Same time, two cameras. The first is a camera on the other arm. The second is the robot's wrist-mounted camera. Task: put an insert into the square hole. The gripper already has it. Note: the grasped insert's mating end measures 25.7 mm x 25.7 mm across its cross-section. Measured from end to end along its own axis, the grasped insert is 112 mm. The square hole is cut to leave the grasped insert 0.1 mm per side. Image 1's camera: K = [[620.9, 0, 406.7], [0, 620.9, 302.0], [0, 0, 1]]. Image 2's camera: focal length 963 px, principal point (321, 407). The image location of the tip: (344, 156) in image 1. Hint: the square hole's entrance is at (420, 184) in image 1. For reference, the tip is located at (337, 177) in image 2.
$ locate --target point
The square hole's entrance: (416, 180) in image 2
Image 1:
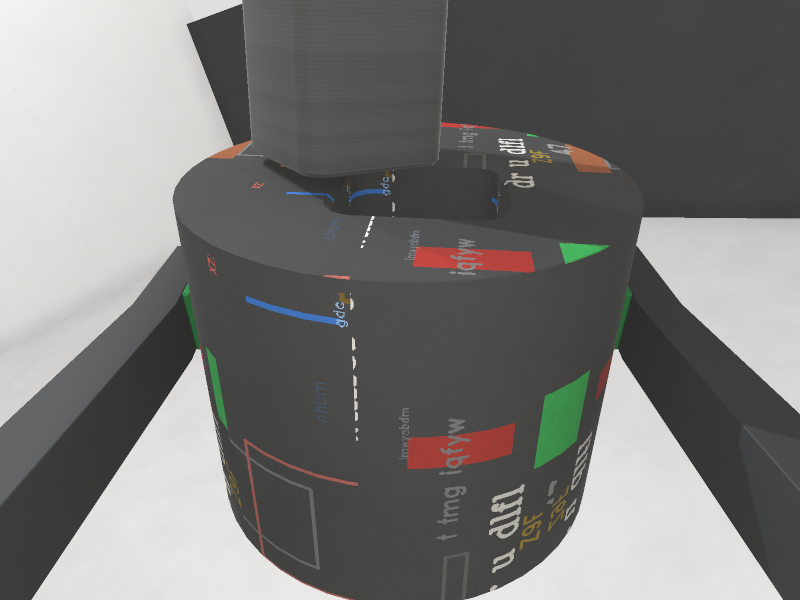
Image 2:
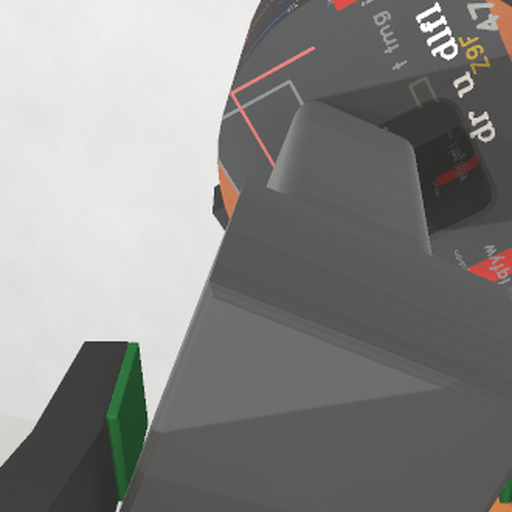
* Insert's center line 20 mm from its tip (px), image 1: (343, 30)
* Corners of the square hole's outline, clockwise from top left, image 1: (353, 158), (499, 163), (506, 219), (324, 211)
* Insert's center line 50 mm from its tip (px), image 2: (330, 269)
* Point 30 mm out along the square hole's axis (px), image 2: (427, 243)
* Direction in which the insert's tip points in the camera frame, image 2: [0.04, -0.50, 0.86]
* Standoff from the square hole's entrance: 1.5 mm
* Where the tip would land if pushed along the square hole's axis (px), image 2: (337, 175)
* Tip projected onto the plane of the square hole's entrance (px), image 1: (344, 165)

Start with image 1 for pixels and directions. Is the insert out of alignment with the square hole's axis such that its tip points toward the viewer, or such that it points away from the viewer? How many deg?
Toward, 5 degrees

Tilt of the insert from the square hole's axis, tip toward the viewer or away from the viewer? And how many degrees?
Toward, 5 degrees

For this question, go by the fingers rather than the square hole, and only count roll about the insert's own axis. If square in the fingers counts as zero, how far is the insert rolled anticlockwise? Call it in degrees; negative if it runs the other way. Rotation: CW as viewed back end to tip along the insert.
-22

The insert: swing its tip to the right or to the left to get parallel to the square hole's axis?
Right

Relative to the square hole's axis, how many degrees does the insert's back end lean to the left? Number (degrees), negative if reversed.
-2

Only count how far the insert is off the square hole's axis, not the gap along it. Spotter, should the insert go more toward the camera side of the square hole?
Yes
